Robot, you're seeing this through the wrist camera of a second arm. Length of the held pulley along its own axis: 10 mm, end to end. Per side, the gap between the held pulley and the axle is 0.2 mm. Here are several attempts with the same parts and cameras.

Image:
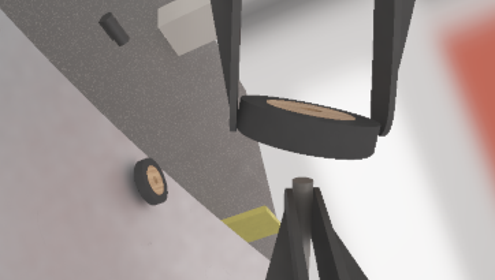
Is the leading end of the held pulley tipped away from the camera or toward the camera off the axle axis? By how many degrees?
toward, 1.8°
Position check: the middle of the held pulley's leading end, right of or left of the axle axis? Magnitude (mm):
right, 0.4 mm
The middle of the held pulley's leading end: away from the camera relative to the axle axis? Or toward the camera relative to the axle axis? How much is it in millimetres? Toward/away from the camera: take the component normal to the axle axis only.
toward, 2.9 mm
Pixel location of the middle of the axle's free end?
(302, 180)
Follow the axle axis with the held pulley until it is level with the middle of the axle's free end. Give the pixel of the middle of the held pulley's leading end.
(303, 182)

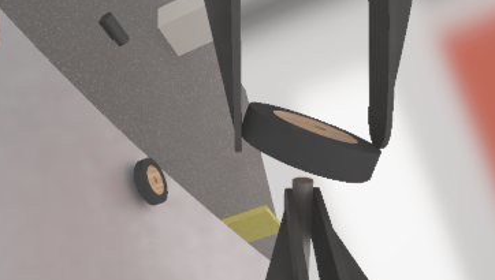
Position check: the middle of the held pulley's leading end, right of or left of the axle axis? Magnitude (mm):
right, 0.7 mm
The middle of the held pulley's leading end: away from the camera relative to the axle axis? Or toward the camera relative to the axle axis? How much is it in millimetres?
toward, 2.8 mm
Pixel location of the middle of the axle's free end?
(302, 180)
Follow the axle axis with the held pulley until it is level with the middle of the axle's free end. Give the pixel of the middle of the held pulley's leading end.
(304, 182)

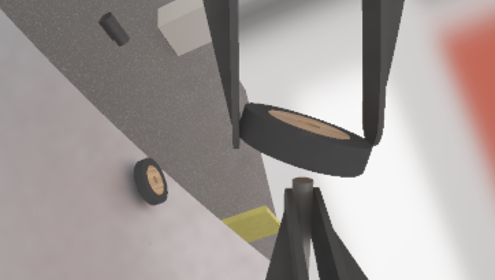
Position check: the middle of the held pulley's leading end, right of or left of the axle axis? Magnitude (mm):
left, 1.0 mm
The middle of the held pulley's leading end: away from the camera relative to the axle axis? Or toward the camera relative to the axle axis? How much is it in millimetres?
away, 3.7 mm
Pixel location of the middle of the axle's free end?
(302, 180)
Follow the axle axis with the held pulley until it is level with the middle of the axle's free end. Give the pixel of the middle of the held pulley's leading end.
(299, 176)

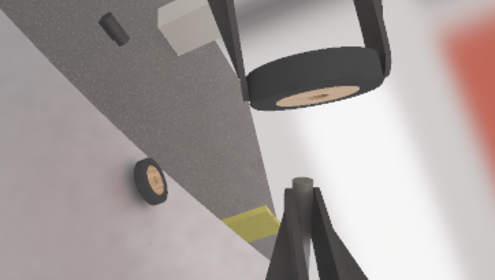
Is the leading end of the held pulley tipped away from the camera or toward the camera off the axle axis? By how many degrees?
toward, 15.8°
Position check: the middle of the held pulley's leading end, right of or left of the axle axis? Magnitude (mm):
right, 4.7 mm
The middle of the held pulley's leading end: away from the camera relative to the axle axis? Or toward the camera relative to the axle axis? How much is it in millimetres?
away, 4.2 mm
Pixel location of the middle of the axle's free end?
(302, 180)
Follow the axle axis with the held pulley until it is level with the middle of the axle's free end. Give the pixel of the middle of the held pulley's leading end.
(315, 176)

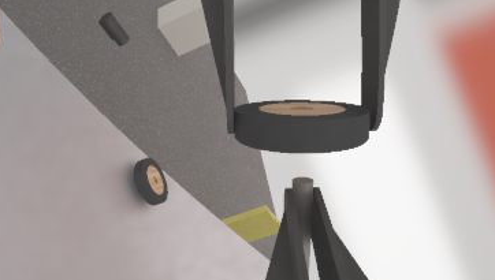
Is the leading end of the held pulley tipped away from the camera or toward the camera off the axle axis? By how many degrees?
0.0°
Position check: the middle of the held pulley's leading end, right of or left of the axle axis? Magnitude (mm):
left, 0.7 mm
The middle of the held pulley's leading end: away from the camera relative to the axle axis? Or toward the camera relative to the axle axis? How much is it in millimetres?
away, 4.0 mm
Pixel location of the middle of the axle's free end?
(302, 180)
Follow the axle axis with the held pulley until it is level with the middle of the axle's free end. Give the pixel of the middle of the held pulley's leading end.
(300, 176)

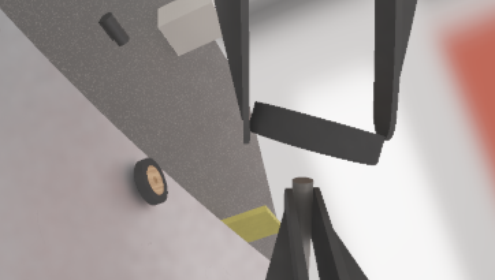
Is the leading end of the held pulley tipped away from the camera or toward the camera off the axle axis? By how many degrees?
toward, 10.7°
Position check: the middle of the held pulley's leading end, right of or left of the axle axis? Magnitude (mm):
right, 3.1 mm
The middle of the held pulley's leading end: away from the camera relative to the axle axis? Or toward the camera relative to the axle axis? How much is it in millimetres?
away, 2.5 mm
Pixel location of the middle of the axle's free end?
(302, 180)
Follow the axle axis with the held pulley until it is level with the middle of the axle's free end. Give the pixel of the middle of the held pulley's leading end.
(311, 178)
